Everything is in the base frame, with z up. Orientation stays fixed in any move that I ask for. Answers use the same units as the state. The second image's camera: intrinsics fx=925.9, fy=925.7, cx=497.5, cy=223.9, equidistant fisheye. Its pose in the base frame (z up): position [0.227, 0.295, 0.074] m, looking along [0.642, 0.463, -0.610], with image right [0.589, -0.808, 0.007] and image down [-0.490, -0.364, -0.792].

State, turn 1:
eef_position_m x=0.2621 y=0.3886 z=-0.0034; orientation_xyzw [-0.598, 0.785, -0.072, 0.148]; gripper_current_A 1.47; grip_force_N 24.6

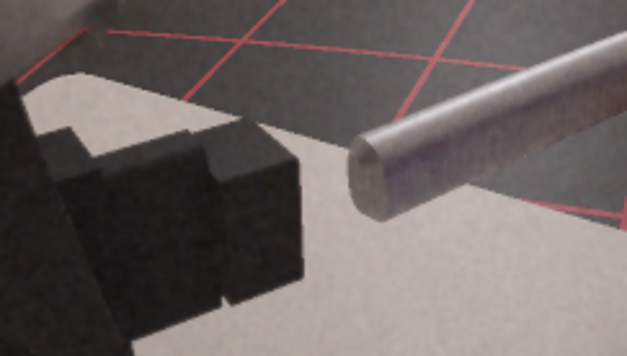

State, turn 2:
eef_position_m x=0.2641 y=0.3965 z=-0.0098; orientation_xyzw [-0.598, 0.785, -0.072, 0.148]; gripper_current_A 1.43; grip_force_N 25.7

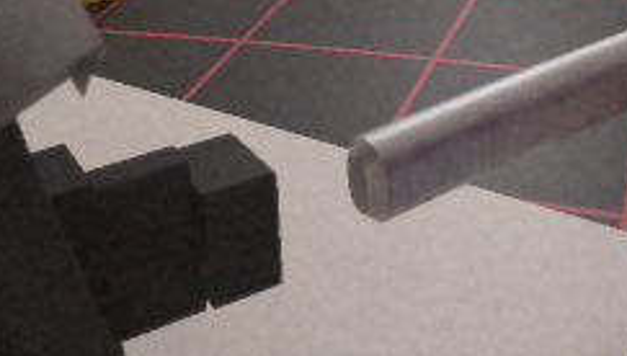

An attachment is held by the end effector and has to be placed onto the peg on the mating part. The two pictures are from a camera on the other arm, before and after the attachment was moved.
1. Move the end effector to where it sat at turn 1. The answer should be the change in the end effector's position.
x=-0.0020 y=-0.0079 z=0.0064

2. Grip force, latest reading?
25.7 N

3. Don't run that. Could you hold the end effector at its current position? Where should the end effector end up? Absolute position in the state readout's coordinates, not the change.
x=0.2641 y=0.3965 z=-0.0098
